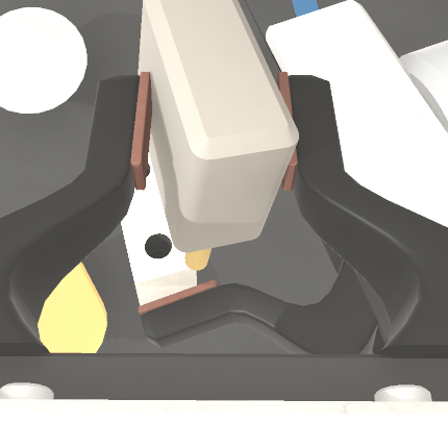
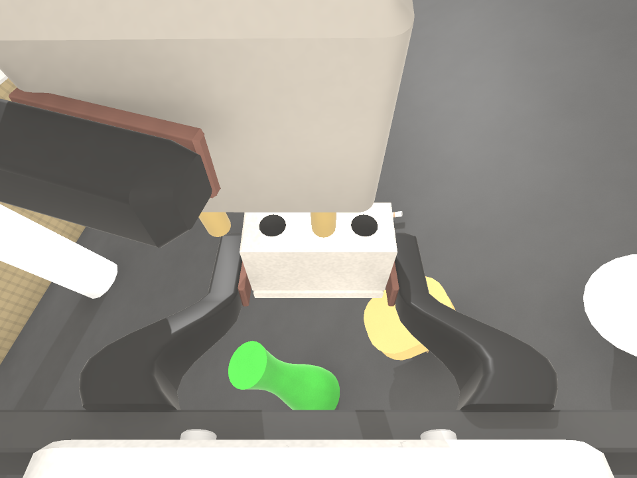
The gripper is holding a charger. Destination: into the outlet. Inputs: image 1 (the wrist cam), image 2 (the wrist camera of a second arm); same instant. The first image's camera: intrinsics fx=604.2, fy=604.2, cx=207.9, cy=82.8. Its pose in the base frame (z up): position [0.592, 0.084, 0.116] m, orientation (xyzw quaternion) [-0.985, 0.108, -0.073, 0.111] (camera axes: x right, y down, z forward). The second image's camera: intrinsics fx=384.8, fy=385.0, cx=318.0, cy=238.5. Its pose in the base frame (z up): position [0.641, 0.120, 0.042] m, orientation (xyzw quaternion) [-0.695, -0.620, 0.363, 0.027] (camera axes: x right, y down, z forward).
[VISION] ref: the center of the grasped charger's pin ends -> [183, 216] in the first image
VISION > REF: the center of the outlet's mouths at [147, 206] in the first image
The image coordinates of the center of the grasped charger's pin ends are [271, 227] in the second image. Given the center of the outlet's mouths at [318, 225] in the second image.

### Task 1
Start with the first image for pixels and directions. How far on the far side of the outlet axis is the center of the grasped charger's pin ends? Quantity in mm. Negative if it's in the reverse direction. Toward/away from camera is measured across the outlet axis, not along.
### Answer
-7.6
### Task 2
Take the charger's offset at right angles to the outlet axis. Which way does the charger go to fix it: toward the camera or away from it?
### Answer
Away from the camera, 7.6 mm.
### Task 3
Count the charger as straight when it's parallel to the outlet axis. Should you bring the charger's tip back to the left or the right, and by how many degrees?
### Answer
The right, 8°
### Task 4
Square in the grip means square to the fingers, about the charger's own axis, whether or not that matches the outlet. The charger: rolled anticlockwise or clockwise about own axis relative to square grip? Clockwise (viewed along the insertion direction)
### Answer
anticlockwise
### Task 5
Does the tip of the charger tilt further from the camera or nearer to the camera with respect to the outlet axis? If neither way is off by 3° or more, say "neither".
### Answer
neither
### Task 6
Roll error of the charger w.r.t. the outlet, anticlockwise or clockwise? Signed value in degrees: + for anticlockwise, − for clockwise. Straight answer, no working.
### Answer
-1
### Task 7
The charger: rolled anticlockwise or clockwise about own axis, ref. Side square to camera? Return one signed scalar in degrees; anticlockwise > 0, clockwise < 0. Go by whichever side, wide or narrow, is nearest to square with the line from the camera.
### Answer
24
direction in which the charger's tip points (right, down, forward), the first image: [-0.13, 0.66, 0.74]
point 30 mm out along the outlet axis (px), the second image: [318, 104]
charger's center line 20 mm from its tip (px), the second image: [252, 160]
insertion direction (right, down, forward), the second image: [0.00, 0.54, 0.84]
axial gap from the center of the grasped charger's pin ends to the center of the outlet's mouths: 7.7 mm
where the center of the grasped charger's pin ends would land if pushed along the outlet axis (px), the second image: [275, 249]
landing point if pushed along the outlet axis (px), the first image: [184, 234]
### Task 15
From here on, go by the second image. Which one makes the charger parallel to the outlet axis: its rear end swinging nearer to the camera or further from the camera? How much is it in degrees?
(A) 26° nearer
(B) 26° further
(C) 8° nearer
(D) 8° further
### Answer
D
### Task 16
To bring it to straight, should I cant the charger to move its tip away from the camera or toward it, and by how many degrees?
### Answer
Tip toward the camera, 8°
